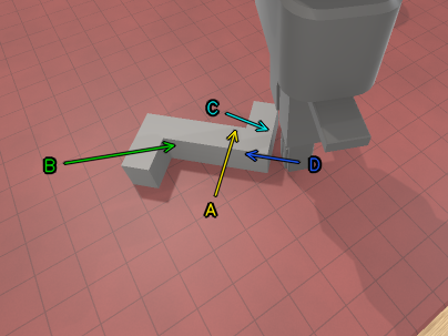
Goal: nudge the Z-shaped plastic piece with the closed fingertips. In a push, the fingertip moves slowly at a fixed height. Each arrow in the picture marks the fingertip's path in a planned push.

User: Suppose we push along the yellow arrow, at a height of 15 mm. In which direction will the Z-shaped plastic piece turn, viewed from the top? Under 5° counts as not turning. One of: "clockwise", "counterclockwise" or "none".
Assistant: counterclockwise
